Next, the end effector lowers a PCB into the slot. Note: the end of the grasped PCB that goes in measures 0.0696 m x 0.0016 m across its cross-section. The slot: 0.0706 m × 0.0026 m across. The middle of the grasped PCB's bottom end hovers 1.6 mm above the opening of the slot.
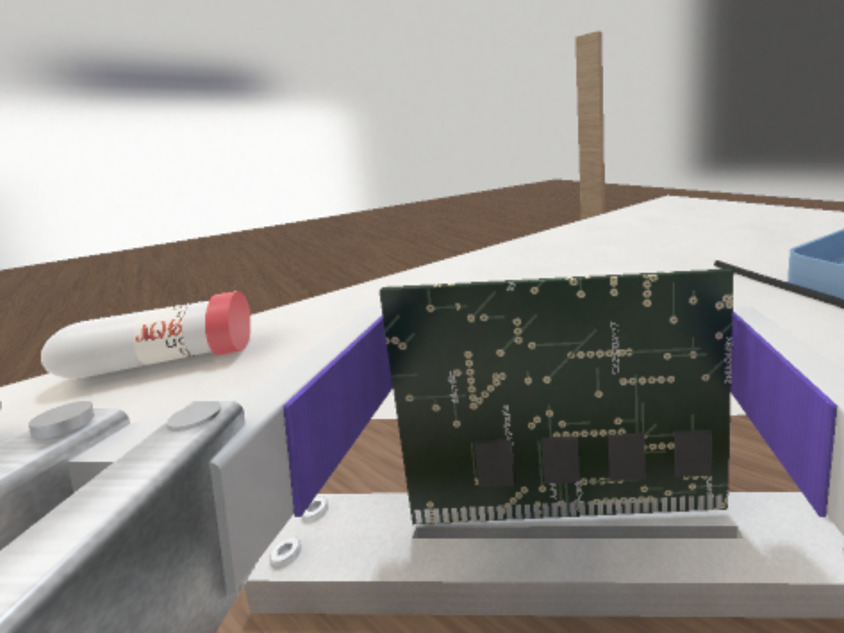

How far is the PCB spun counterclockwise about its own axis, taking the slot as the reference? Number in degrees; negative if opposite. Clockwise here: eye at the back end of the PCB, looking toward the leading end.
2
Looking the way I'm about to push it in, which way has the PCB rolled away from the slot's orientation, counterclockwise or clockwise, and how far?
Counterclockwise, 2°.
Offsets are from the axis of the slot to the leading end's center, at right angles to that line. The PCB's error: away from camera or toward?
Away from the camera.
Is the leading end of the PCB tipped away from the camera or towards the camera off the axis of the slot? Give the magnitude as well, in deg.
1° towards
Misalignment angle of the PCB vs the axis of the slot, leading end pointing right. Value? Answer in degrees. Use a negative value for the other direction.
1
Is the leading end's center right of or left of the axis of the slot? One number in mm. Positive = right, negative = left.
-0.9
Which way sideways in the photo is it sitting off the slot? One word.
left
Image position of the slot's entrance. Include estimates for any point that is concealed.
[574, 532]
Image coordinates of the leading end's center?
[569, 514]
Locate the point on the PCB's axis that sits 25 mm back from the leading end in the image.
[563, 414]
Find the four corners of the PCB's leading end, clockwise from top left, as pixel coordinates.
[421, 518], [718, 503], [721, 510], [418, 525]
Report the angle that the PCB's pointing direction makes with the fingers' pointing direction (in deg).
88
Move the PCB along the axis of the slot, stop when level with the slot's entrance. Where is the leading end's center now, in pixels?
[570, 520]
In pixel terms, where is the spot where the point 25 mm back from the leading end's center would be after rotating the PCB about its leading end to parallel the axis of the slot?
[565, 415]
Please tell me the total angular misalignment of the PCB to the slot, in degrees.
1
